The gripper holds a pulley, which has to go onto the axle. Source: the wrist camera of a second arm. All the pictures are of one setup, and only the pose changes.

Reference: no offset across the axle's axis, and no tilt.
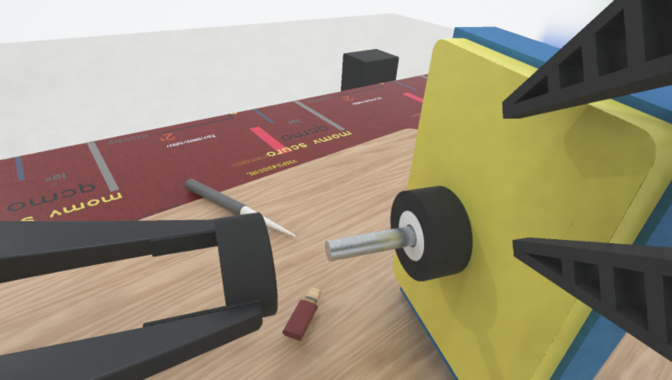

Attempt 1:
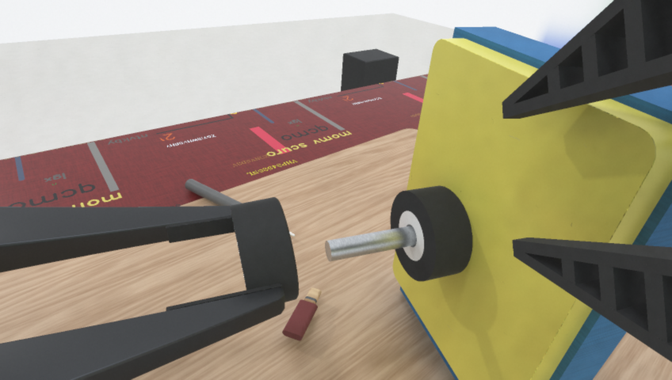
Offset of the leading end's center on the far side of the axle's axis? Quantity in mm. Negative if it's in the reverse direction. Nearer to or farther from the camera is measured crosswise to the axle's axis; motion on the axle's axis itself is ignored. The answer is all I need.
-4.8
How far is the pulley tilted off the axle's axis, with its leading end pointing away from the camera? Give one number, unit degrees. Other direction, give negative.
-2.6
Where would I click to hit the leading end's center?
[286, 247]

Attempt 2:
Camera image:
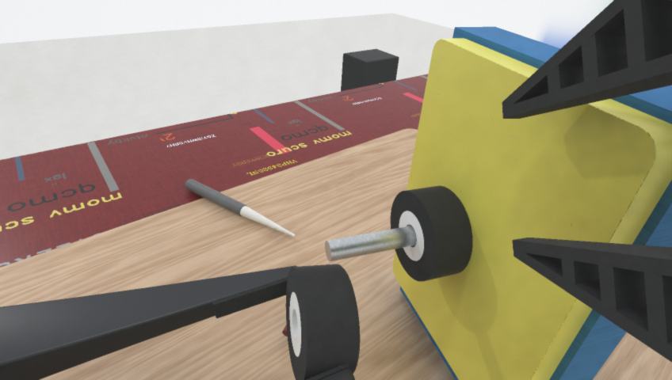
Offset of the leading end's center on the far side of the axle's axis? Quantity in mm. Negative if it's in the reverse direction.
-10.8
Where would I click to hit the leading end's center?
[342, 318]

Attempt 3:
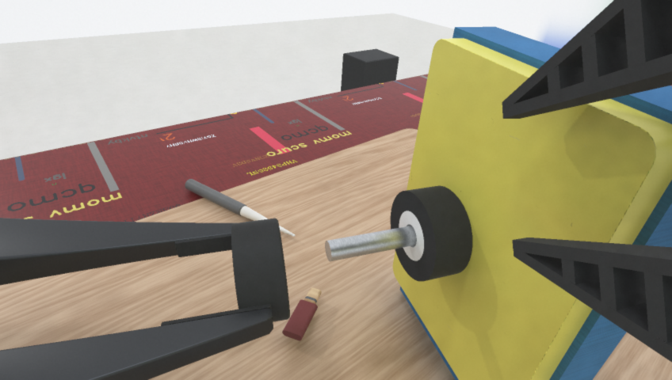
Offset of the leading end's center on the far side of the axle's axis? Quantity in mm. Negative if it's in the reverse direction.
+2.8
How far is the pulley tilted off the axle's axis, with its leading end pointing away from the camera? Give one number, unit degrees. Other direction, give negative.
-6.6
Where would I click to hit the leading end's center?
[283, 267]

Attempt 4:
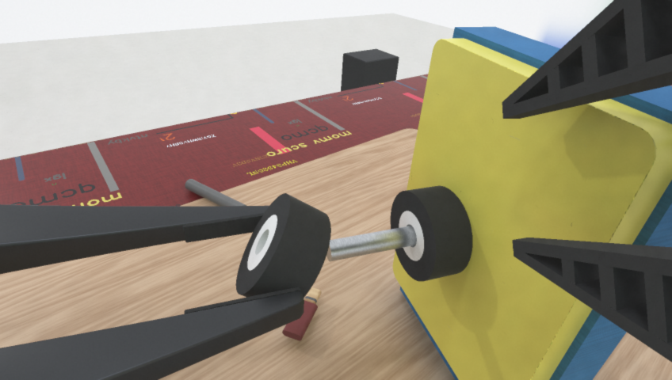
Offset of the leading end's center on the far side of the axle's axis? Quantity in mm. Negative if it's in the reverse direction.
-7.0
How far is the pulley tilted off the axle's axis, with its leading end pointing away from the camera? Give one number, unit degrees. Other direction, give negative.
+13.7
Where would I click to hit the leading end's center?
[302, 260]

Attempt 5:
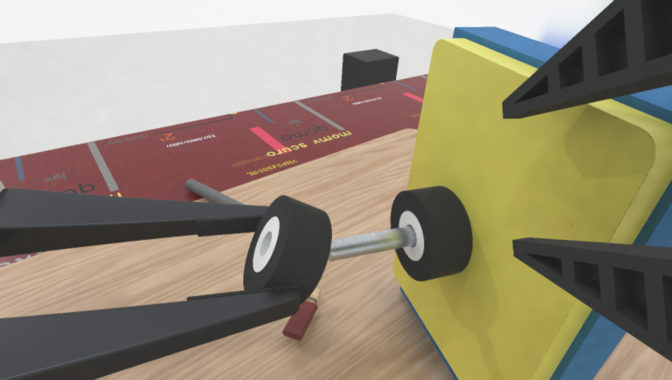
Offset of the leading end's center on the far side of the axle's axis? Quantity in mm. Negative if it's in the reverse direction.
-1.1
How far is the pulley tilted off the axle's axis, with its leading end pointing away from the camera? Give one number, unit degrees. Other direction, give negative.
+15.0
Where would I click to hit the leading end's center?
[305, 257]

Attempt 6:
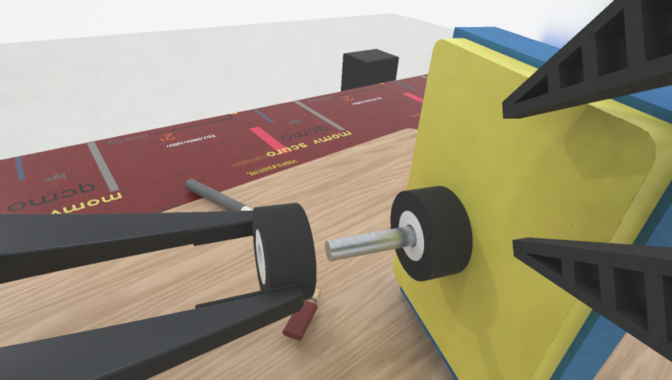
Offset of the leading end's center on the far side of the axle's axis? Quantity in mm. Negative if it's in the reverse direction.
+5.0
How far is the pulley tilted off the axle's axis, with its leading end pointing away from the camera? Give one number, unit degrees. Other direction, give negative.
+1.4
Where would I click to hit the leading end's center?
[303, 250]

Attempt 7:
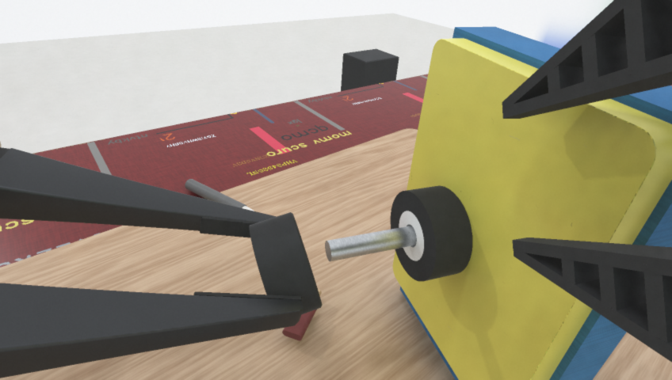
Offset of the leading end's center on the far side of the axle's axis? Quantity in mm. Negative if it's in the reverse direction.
+1.5
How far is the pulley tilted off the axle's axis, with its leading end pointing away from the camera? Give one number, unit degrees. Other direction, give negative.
-10.6
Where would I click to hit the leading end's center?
[307, 258]
